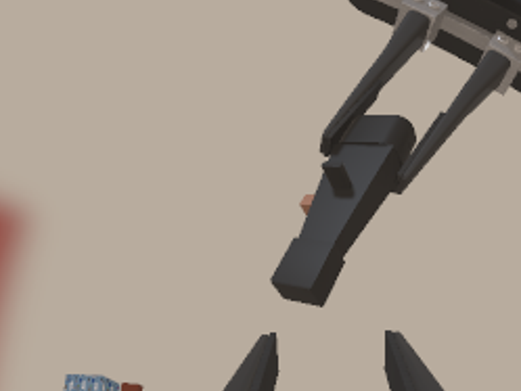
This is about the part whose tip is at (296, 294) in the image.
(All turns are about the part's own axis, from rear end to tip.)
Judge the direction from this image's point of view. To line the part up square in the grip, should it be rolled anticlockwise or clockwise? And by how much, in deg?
Clockwise, 30°
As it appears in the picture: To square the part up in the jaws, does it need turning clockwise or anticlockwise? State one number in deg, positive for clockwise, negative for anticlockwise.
30
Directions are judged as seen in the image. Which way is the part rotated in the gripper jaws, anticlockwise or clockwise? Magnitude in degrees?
Anticlockwise, 30°
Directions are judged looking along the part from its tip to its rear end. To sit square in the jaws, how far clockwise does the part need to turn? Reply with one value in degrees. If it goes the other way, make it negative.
30
